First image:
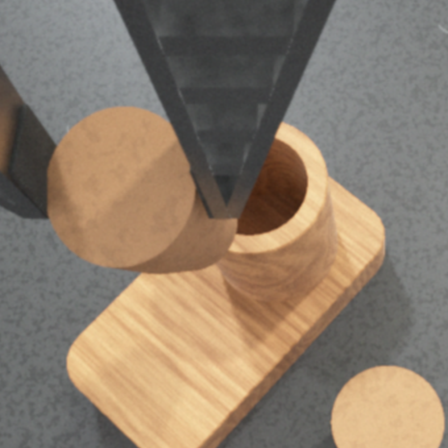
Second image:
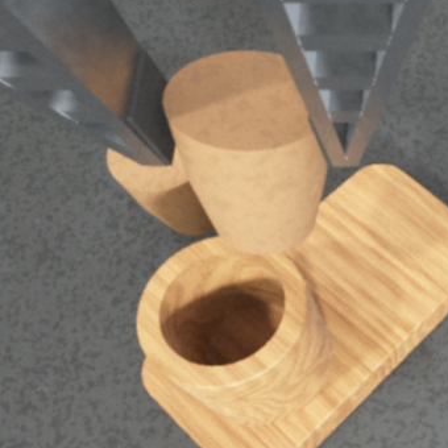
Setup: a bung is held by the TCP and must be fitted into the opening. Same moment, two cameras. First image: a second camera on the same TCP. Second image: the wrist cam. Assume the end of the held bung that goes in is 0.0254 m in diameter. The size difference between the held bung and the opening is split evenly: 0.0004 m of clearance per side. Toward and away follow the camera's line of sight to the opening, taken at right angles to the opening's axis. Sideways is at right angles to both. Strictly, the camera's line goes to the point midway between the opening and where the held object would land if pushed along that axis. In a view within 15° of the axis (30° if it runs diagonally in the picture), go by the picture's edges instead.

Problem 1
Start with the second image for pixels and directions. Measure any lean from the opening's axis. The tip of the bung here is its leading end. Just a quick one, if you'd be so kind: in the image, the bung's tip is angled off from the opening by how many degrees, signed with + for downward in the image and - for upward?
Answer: +13°
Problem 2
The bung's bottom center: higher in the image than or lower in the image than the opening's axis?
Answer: Higher
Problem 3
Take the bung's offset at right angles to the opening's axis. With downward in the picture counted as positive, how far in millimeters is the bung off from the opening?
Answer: -15.4 mm
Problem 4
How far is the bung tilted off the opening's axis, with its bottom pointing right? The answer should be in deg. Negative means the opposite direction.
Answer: -7
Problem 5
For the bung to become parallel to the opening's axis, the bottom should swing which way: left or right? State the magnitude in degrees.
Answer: Right, 7°
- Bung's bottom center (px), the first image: (191, 224)
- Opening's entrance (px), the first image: (252, 184)
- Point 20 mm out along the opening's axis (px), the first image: (233, 136)
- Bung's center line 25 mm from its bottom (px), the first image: (133, 194)
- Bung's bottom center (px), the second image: (266, 217)
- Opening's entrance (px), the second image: (222, 307)
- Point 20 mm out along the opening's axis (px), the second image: (188, 265)
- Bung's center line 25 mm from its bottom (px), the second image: (252, 120)
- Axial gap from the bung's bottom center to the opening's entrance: 11.7 mm
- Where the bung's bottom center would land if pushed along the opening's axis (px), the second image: (279, 244)
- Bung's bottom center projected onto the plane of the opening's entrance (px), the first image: (206, 245)
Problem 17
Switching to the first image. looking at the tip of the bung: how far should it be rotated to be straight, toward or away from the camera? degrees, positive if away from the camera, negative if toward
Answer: -8°
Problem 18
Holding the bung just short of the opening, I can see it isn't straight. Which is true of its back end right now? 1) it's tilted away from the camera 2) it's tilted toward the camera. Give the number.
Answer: 2
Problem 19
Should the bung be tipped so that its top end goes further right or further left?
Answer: right
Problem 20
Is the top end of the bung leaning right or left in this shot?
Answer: Left.
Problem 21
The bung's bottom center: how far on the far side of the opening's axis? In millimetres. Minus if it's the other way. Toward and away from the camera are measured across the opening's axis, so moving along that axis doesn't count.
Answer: -9.0
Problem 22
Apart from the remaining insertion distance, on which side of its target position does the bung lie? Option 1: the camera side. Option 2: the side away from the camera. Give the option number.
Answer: 1
